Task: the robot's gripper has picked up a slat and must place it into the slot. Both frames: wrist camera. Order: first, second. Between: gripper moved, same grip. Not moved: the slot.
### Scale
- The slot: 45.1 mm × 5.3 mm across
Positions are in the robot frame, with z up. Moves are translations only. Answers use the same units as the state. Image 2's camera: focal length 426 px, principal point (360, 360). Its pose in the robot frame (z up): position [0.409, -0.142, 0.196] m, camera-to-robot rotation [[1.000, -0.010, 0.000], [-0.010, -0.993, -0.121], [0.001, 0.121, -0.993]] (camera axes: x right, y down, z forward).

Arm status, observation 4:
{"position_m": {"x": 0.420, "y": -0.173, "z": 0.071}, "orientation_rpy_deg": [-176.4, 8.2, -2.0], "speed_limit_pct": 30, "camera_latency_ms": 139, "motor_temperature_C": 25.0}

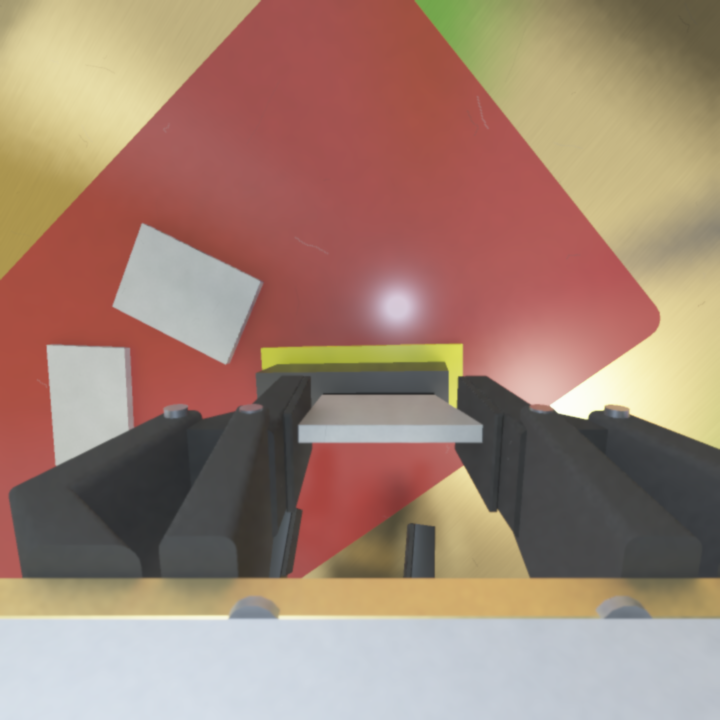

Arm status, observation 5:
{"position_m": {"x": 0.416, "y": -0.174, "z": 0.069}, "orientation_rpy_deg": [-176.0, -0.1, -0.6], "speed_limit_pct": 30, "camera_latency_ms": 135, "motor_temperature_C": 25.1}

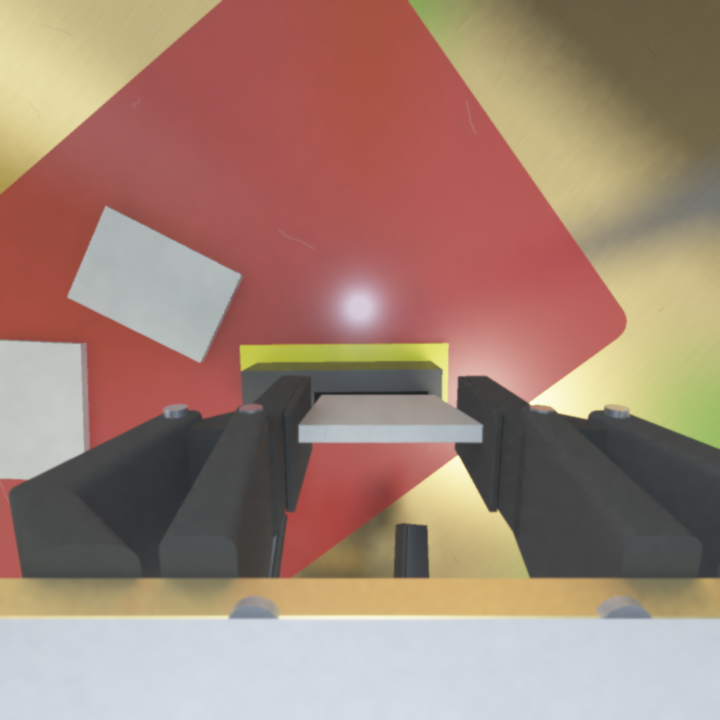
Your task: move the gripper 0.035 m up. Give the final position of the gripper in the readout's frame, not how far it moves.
{"x": 0.416, "y": -0.174, "z": 0.104}
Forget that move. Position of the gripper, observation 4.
{"x": 0.420, "y": -0.173, "z": 0.071}
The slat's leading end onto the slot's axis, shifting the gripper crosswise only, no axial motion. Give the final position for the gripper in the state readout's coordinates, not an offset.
{"x": 0.413, "y": -0.174, "z": 0.069}
